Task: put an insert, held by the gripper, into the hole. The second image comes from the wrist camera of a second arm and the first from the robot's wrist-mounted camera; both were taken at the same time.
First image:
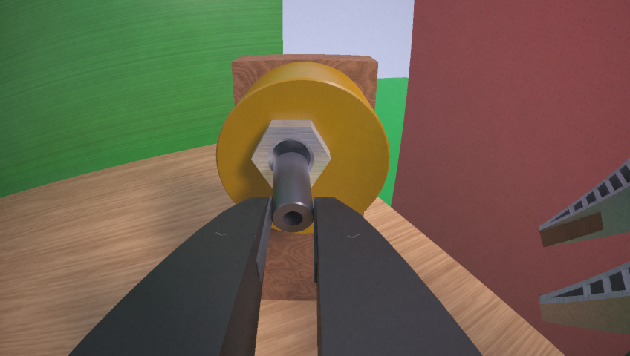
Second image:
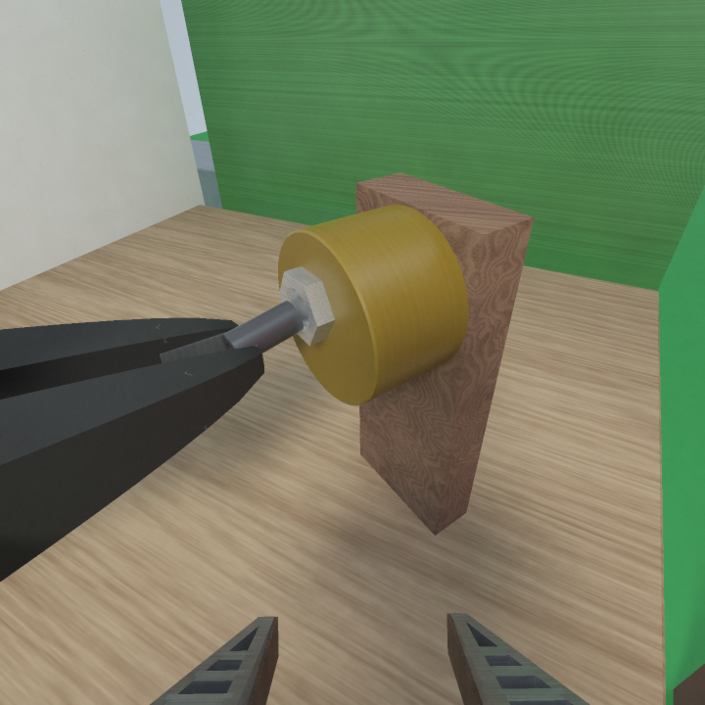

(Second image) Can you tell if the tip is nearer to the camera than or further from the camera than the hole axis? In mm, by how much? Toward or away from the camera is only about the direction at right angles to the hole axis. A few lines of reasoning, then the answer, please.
The second image: tip at (293, 315), hole at (297, 309)
The first image: tip at (291, 166), hole at (290, 159)
Let g be the gap along the axis, d the offset away from the second image's camera, and s the offset downward in the second image
s ≈ 2.0 mm
In the second image it looks 2.4 mm out along the axis: 0.93 g + 0.37 d = 2.4
In the first image it looks 0.6 mm across the axis (right is positive): -0.73 d + 0.68 s = 0.6
Solving: g = 2.2 mm, d = 1.0 mm
Final answer: further, 1.0 mm
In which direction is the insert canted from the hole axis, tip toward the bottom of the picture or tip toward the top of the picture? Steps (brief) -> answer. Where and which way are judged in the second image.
Tip at (293, 315)
20 mm back along its center line: (251, 339)
If it were straight, that would be at (248, 332)
The difference has a component of 7.6 px toward the bottom of the picture
At about 2.54 px/mm, that's 7.6 / 2.54 = 3.0 mm
Its back end leans asin(3.0 / 20) = 9° that way, so its tip points toward the top of the picture
Final answer: up
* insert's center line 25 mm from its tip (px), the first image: (292, 209)
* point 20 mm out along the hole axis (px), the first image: (287, 184)
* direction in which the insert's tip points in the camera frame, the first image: [-0.08, -0.60, 0.80]
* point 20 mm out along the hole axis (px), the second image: (252, 325)
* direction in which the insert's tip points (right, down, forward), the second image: [0.77, -0.49, 0.41]
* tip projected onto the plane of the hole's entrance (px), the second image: (297, 314)
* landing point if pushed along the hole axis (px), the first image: (291, 164)
